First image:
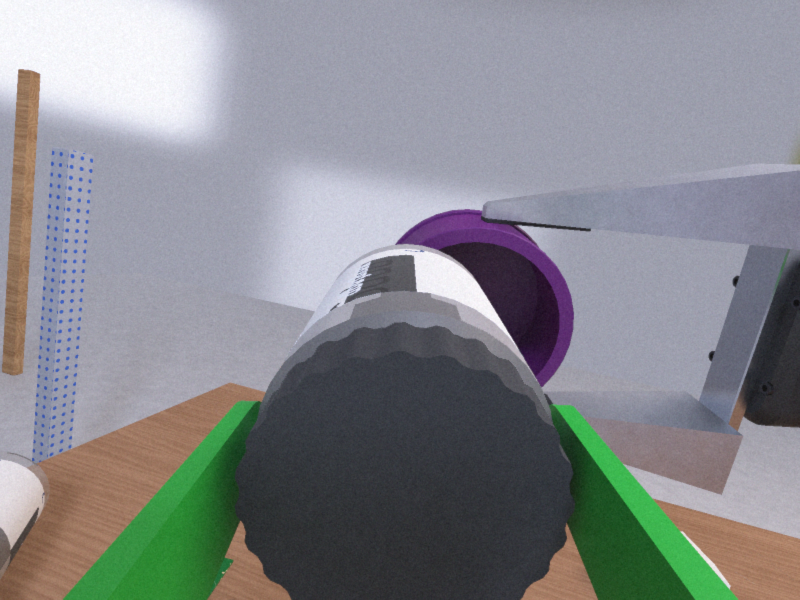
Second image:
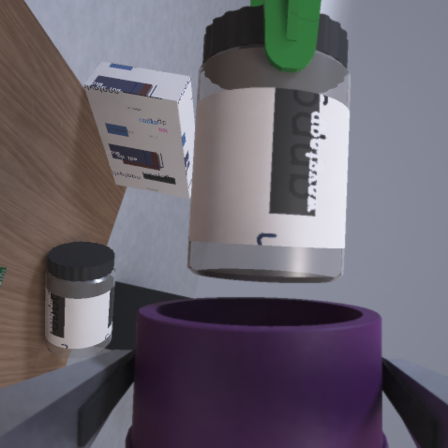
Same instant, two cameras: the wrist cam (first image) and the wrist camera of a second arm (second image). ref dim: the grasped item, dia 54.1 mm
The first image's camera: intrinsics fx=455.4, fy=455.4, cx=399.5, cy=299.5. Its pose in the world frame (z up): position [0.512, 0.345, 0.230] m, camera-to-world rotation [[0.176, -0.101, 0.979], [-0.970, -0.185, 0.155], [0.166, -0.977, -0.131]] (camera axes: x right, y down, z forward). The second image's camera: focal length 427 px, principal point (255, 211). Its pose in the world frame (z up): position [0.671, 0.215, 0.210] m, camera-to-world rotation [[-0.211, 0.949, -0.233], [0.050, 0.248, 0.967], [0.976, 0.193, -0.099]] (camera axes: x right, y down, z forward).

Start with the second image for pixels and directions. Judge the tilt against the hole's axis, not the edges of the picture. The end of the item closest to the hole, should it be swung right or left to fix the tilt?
It should be swung right.
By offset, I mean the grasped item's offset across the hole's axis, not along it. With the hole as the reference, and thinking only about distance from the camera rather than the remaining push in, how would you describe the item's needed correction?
Closer to the camera
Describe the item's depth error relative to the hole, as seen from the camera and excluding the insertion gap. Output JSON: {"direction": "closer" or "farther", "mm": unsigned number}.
{"direction": "farther", "mm": 23}
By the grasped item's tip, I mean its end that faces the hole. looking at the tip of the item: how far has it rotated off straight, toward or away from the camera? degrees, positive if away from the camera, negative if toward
+2.0°
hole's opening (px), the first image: (471, 327)
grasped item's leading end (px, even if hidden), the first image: (405, 325)
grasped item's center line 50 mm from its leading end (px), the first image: (404, 400)
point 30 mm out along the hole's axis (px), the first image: (482, 365)
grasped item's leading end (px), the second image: (264, 274)
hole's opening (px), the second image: (259, 309)
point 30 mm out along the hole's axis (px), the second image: (261, 207)
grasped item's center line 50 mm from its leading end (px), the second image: (271, 133)
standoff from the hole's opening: 9 mm
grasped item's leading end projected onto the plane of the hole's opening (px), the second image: (264, 300)
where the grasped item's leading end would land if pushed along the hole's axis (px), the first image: (406, 316)
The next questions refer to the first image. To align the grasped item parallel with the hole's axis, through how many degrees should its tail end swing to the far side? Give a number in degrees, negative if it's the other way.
1.3
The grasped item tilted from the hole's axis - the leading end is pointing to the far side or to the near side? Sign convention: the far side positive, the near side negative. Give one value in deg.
1.3
